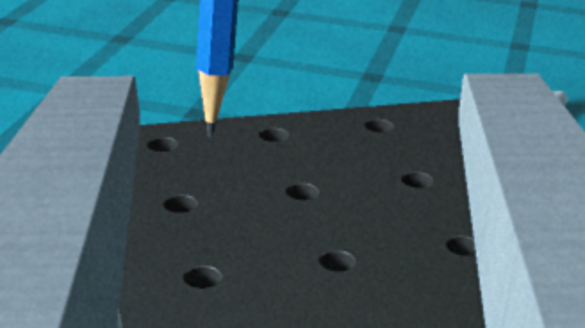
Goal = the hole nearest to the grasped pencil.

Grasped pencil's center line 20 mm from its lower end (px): (216, 44)
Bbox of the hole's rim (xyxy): [184, 266, 220, 287]
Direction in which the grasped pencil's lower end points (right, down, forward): [-0.10, 0.88, 0.46]
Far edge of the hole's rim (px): (202, 266)
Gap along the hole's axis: 36.6 mm

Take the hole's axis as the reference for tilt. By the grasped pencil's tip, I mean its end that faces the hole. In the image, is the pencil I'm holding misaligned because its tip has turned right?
No

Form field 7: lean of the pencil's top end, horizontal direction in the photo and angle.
Right, 3°
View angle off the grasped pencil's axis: 62 degrees
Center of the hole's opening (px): (202, 276)
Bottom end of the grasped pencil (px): (210, 136)
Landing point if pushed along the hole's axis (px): (210, 284)
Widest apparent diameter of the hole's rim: 36 px
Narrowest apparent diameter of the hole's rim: 21 px

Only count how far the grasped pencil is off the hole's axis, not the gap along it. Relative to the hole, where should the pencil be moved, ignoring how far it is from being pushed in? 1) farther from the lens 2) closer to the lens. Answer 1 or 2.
1

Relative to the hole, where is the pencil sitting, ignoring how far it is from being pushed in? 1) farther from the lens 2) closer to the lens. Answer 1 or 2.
2

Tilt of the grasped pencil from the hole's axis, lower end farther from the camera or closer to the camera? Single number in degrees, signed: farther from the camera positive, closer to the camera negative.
0
